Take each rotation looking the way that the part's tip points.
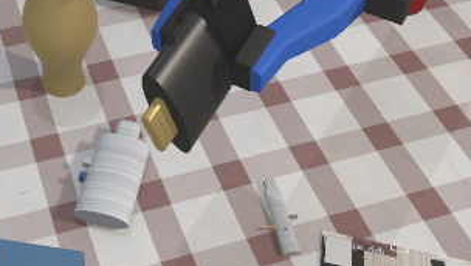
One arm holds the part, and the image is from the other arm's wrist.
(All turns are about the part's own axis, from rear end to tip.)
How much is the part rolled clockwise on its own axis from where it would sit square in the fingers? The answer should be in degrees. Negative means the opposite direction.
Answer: 18
